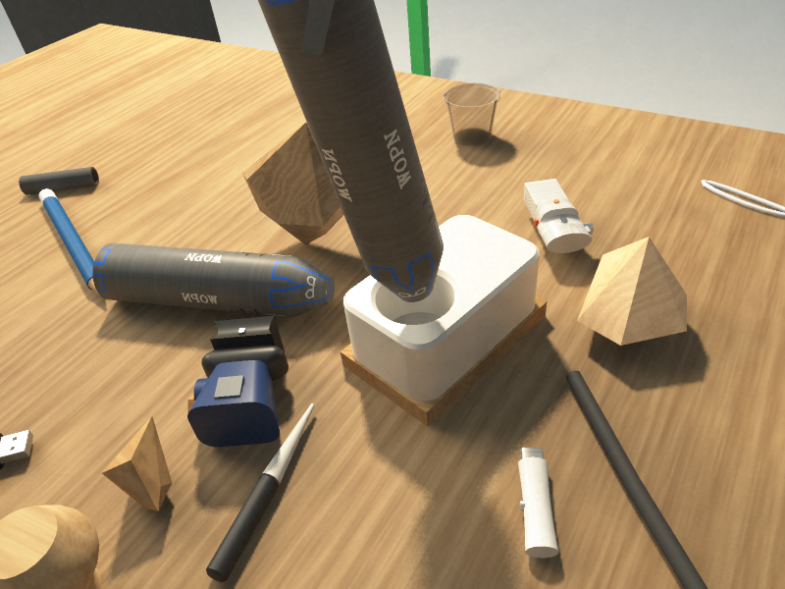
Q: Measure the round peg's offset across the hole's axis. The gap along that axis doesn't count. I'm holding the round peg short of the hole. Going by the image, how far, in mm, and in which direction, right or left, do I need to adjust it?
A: 1 mm, left

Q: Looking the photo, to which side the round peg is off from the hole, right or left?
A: Right

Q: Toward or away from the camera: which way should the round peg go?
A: Away from the camera

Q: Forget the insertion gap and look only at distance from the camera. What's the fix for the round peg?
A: Move it away from the camera.

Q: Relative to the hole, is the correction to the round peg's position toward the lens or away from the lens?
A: Away from the lens

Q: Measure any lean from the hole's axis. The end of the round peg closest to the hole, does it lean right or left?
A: It leans right.
